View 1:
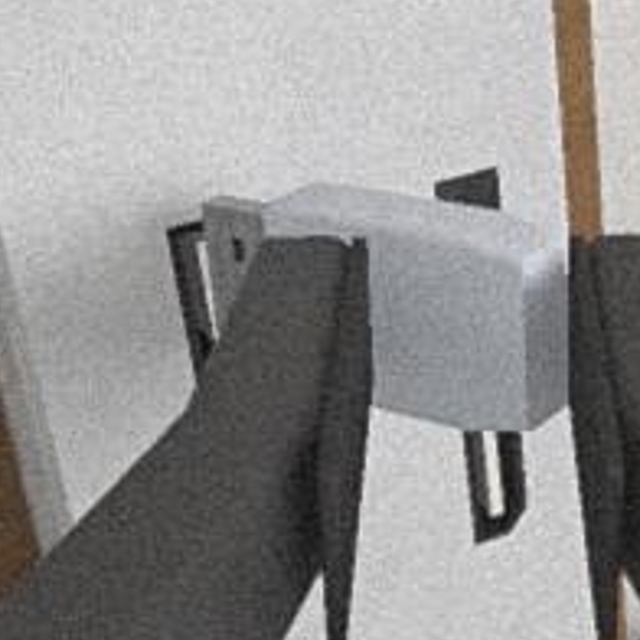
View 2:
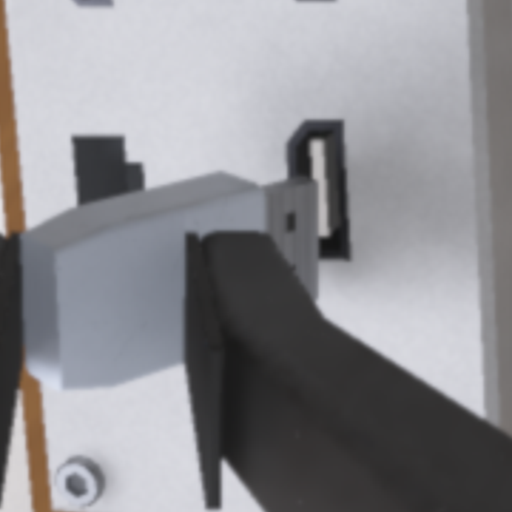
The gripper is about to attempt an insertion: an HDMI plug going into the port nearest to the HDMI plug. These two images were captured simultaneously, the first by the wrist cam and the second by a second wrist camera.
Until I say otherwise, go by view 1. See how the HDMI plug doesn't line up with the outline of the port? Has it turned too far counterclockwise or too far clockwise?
clockwise

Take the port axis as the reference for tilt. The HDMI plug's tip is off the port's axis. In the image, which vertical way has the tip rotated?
Down

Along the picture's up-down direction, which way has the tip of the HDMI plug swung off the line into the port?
Downward

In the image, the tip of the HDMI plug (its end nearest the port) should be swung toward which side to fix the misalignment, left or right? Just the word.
right

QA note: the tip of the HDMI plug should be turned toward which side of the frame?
Right

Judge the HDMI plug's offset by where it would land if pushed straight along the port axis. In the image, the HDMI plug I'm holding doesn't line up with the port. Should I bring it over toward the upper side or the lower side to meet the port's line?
lower
